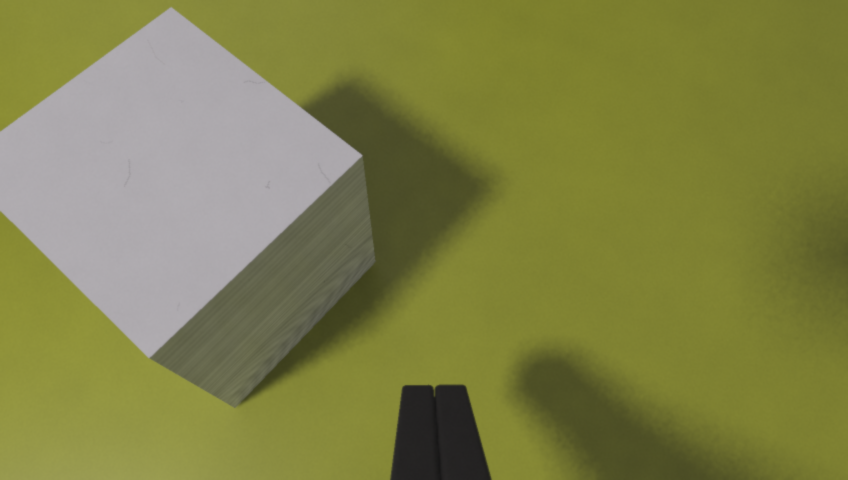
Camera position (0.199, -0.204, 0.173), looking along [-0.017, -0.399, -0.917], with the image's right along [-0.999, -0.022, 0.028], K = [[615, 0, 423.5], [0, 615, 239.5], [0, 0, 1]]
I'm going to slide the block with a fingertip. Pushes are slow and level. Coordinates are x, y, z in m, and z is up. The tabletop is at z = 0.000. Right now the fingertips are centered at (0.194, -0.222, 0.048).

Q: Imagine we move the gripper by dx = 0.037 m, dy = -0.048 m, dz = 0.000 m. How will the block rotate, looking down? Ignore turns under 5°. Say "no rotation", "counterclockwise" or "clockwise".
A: counterclockwise
